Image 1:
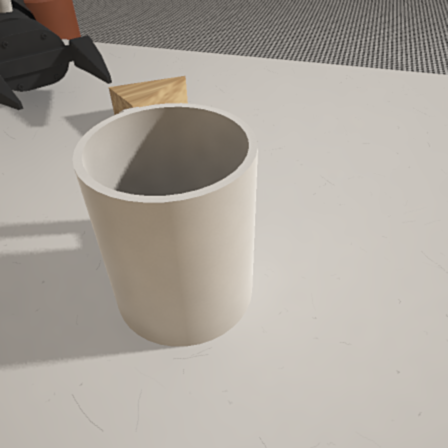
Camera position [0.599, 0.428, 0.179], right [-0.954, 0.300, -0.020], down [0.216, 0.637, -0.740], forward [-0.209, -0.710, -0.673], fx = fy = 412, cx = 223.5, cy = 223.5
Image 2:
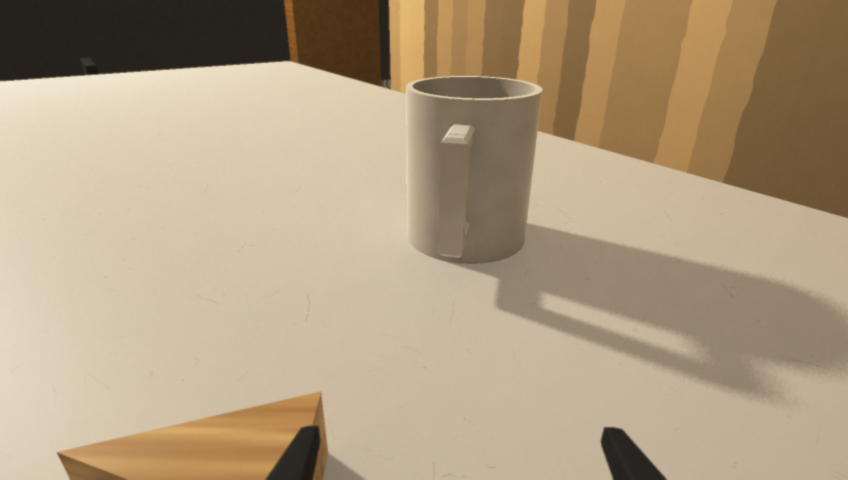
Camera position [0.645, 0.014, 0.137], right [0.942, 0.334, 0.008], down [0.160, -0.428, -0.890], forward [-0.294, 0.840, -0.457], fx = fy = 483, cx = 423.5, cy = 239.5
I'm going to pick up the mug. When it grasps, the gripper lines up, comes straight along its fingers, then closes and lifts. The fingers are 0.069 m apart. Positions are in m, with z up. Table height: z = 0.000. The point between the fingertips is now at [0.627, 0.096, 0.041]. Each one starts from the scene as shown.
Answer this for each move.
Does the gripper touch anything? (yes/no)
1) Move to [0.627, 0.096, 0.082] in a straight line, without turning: no
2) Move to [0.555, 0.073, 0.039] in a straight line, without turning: no
